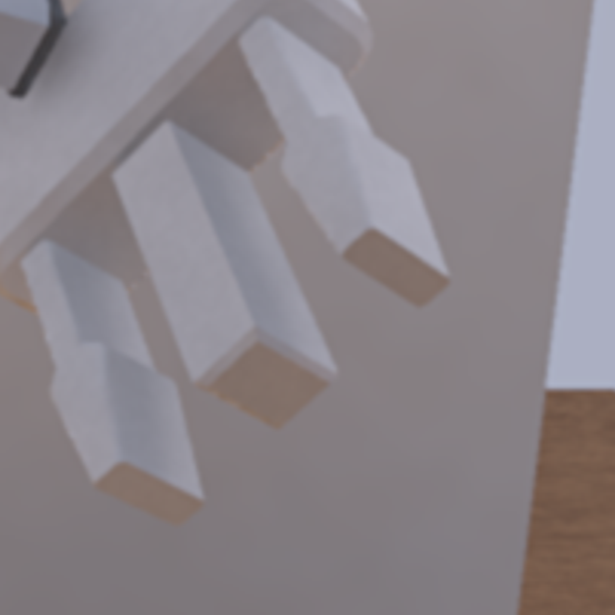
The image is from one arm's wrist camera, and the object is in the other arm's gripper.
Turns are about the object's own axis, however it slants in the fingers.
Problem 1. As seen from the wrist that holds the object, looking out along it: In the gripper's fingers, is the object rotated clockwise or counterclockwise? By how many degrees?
counterclockwise, 17 degrees

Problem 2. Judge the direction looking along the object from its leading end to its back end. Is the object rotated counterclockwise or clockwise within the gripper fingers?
clockwise
